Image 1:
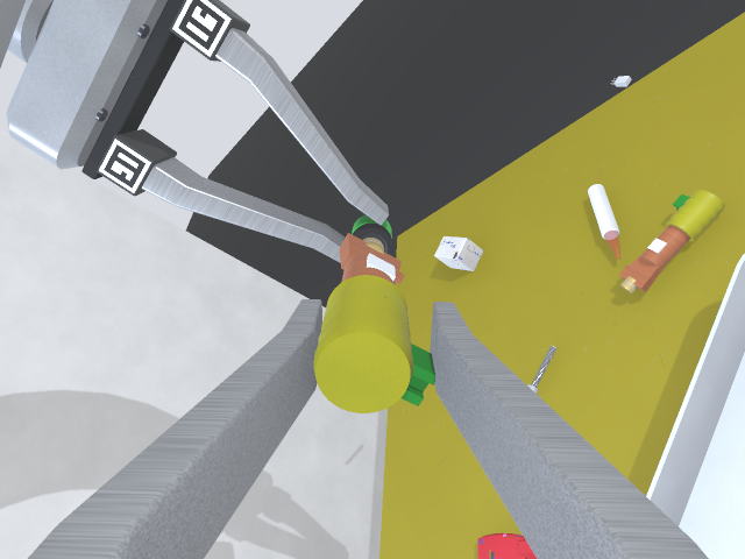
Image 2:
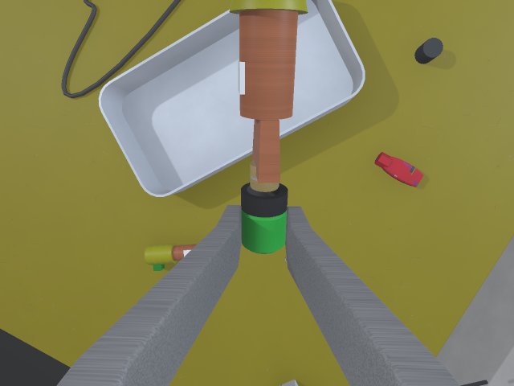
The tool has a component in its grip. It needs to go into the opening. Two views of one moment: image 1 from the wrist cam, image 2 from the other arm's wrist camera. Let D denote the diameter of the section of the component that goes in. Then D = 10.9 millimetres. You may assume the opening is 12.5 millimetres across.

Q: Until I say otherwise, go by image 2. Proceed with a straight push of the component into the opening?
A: Yes. It's lined up and straight, so slide it straight in.
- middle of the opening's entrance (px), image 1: [370, 248]
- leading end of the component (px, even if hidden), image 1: [370, 249]
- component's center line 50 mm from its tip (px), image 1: [367, 301]
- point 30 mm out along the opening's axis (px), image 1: [369, 276]
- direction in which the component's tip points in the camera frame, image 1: [0.02, -0.38, 0.93]
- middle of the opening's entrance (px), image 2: [264, 189]
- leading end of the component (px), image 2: [264, 186]
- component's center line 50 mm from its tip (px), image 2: [267, 41]
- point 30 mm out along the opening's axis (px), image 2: [266, 109]
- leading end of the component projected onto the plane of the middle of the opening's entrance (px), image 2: [264, 189]
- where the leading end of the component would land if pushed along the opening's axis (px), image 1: [370, 248]
